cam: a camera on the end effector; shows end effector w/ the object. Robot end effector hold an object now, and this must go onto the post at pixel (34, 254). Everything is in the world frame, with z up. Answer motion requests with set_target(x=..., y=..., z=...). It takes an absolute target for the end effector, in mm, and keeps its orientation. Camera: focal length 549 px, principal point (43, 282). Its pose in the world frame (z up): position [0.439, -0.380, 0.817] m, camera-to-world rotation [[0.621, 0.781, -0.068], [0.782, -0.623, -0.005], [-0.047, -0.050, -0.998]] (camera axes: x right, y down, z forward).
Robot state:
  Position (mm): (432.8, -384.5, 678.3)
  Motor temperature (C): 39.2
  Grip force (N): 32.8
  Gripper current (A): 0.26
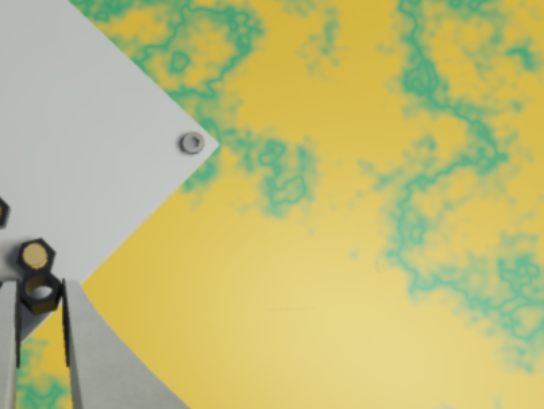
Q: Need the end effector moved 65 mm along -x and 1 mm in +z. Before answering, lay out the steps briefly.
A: Now at (432.8, -384.5, 678.3)
Move by (-65.0, 0.0, 1.0)
x: 432.8 - 65.0 = 367.8
y: -384.5 + 0.0 = -384.5
z: 678.3 + 1.0 = 679.3
Final answer: set_target(x=367.8, y=-384.5, z=679.3)
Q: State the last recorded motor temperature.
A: 39.2 C
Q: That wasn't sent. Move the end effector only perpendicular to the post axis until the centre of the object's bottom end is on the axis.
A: set_target(x=422.8, y=-379.3, z=678.3)
